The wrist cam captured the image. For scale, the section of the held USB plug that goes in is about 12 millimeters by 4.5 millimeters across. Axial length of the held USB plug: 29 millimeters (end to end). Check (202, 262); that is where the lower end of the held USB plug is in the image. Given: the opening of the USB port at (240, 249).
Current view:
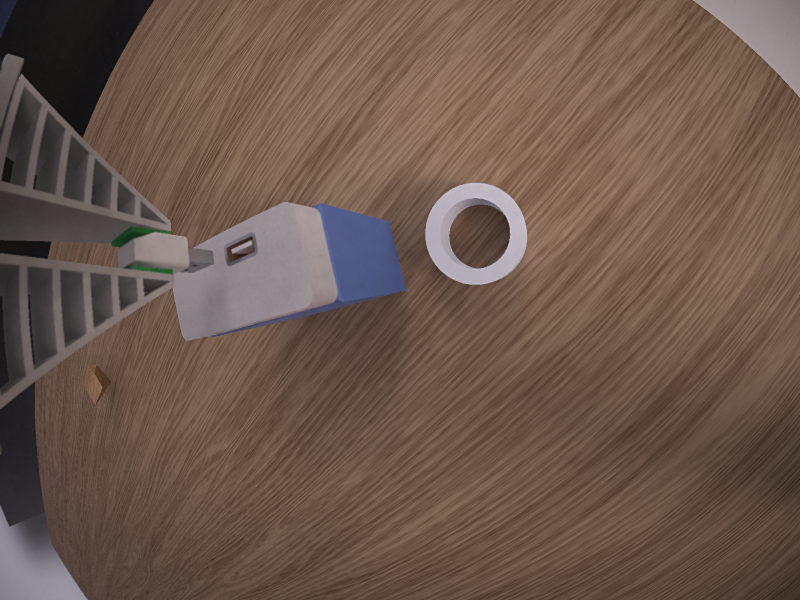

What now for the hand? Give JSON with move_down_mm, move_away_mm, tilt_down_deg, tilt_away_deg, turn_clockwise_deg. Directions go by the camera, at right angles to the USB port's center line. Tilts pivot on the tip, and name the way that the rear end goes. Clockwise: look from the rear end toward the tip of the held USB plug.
{"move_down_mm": -4.1, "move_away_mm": -11.6, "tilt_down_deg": 5, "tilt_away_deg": -1, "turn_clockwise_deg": -1}

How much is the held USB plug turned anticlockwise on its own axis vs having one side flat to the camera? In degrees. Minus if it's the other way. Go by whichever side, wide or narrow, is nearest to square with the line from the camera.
19

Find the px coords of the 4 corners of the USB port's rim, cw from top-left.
(226, 247), (252, 235), (255, 251), (228, 263)

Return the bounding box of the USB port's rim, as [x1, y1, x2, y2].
[226, 235, 255, 263]

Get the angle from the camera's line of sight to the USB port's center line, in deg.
45 deg

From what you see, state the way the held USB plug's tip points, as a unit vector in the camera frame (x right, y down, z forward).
[0.37, 0.00, 0.93]

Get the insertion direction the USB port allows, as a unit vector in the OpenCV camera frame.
[0.35, -0.08, 0.93]

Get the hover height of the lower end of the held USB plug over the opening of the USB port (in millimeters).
6 mm

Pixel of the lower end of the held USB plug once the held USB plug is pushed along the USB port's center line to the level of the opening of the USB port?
(216, 262)

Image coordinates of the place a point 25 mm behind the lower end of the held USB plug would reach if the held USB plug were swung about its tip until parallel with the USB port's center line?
(139, 263)

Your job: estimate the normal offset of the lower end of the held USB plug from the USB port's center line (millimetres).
12 mm
